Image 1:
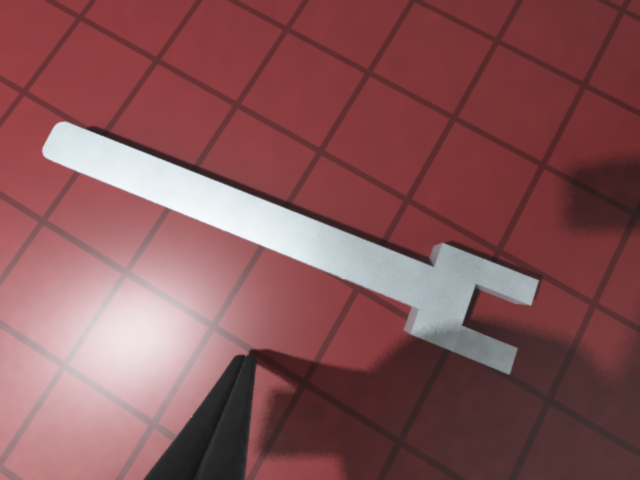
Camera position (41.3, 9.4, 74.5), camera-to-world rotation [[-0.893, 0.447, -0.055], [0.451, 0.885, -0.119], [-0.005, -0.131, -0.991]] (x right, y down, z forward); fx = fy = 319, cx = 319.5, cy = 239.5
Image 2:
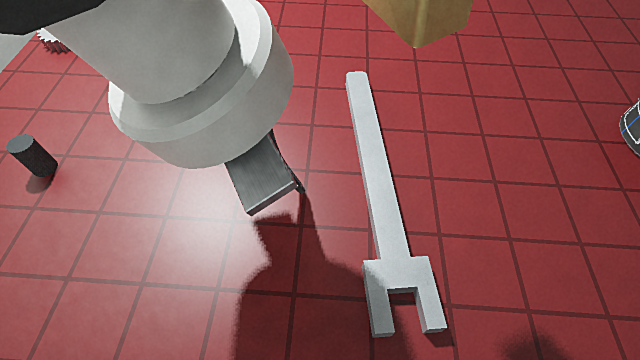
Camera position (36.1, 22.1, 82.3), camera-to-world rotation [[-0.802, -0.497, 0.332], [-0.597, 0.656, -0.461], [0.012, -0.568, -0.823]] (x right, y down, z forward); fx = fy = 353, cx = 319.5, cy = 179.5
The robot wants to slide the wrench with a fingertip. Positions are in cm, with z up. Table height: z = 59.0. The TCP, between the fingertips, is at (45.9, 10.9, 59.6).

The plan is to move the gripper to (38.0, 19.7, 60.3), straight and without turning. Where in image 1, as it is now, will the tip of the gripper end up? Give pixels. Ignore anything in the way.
(506, 472)

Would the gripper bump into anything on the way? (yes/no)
no
